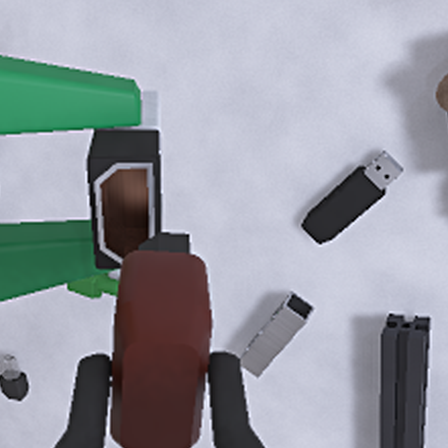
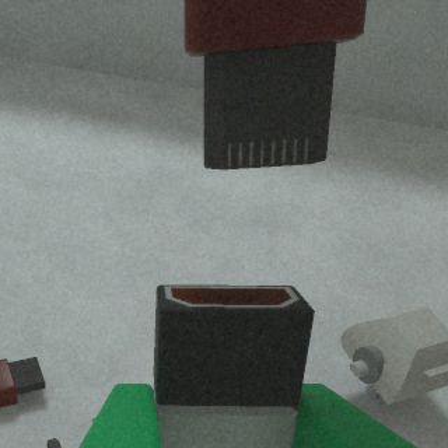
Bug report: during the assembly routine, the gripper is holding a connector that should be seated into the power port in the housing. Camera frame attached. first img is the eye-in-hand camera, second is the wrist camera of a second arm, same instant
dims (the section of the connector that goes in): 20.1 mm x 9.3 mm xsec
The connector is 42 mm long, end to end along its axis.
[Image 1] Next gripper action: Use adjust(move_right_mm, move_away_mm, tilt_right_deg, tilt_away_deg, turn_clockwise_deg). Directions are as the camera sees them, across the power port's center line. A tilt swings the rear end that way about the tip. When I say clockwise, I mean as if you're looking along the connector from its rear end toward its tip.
adjust(-7.8, -4.0, 1, 4, -5)
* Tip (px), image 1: (160, 281)
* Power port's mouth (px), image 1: (125, 215)
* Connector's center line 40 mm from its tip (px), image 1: (158, 392)
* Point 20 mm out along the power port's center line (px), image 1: (121, 258)
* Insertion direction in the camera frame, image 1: [0.00, -0.57, 0.82]
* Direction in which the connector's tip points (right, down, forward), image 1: [0.01, -0.51, 0.86]
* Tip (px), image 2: (263, 164)
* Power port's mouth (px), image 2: (231, 296)
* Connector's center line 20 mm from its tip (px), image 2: (269, 24)
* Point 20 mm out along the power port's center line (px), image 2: (243, 174)
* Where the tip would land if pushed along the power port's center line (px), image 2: (250, 284)
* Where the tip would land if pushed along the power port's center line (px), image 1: (161, 235)
